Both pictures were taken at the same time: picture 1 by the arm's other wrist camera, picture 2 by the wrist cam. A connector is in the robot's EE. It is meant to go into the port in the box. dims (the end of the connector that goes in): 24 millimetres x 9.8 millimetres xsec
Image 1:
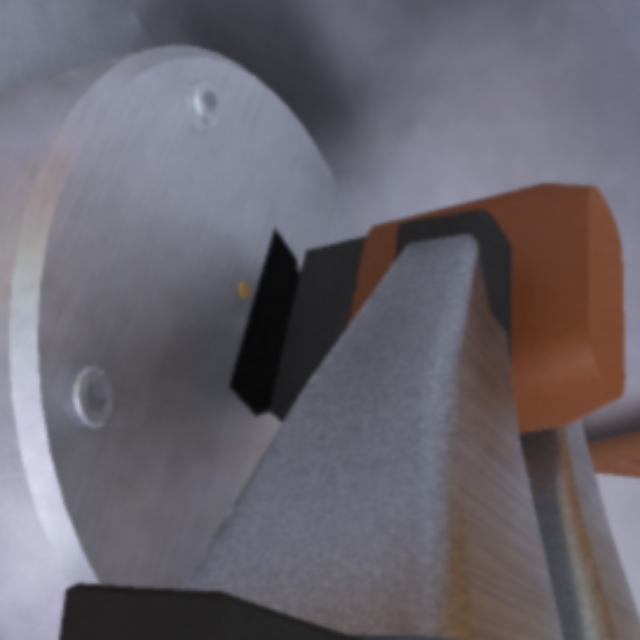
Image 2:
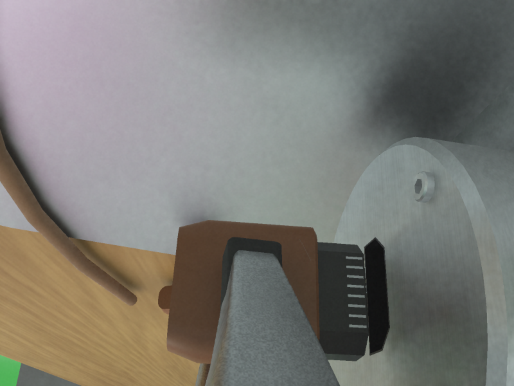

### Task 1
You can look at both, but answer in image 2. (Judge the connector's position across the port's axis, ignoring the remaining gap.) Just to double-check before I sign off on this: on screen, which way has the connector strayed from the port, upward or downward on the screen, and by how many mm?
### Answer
Downward, 2 mm
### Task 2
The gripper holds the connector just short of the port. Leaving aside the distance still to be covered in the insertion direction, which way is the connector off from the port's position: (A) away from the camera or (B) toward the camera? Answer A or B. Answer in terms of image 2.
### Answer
B
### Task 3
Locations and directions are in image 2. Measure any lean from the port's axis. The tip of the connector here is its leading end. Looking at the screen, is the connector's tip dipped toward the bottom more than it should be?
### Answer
No
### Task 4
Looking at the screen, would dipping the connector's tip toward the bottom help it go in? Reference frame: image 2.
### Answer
Yes
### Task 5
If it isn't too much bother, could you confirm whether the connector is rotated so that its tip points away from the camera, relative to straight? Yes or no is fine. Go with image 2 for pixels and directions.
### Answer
No
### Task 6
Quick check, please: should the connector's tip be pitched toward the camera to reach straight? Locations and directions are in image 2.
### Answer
No
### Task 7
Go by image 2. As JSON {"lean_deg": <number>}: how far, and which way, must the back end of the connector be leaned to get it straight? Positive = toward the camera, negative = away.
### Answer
{"lean_deg": 6}
